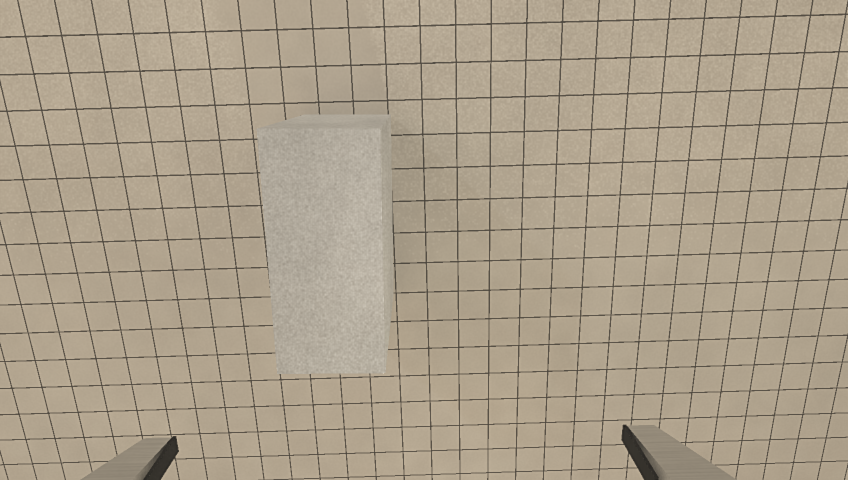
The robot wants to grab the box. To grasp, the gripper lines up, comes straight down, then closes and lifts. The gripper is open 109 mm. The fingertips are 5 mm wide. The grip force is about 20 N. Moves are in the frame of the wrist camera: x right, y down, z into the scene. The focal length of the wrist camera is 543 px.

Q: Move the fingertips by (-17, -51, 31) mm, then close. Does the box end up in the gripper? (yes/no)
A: yes

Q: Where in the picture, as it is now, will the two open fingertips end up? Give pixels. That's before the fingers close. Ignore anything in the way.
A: (167, 234) and (527, 226)

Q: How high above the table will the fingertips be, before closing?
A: 20 mm

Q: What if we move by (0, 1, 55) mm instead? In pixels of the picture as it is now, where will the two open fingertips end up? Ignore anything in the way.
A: (250, 385) and (563, 377)

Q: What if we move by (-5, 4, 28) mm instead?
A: (204, 420) and (572, 411)
